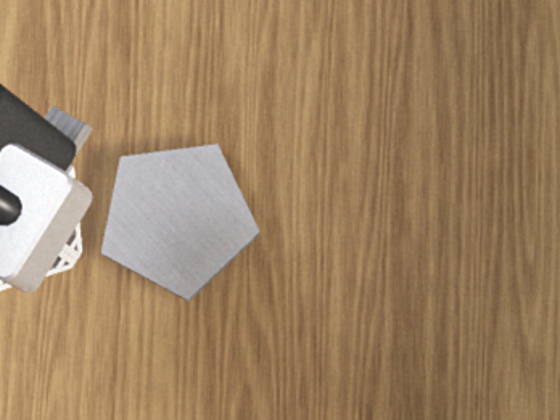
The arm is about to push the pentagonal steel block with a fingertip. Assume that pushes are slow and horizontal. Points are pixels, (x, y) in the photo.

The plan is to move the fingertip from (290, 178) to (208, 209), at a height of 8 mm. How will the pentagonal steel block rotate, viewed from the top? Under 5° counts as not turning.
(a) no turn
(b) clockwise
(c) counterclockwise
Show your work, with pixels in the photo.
In the photo, it goes mostly left.
The center of mass is at (178, 218).
The push's line passes through the center of mass.
Pushing left, through the center of mass, slides it with almost no turn.
Answer: a
